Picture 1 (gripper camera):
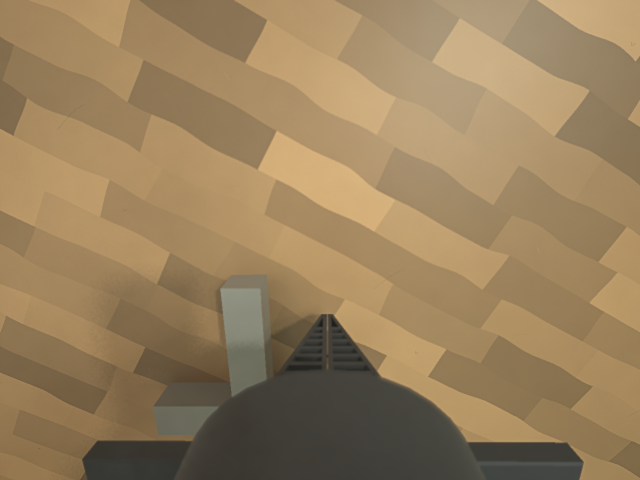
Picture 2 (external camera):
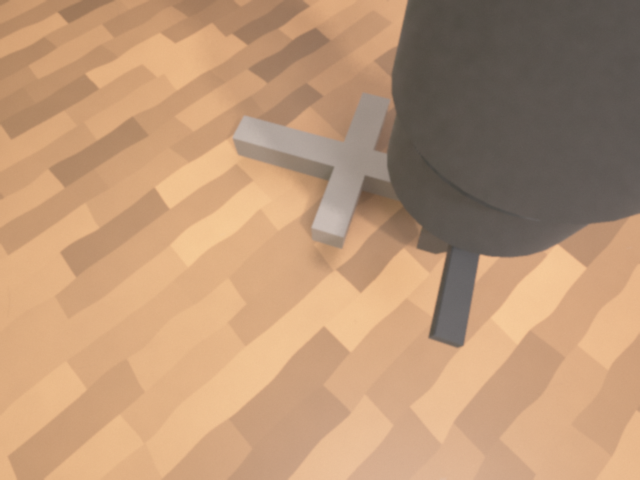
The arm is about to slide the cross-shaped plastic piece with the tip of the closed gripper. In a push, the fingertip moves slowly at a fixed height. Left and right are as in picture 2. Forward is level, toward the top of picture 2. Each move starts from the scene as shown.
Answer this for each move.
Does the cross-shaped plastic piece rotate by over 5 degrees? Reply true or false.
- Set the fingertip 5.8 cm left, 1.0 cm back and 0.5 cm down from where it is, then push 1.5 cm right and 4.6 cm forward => false
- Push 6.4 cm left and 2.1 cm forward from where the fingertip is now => true
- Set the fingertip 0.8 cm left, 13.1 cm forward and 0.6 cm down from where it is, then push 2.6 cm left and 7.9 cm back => false
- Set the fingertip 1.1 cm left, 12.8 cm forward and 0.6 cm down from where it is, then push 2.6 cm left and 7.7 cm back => false
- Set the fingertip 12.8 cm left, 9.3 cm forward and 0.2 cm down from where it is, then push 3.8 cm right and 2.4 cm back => false
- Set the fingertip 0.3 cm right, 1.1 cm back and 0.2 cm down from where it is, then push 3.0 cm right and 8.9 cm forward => true
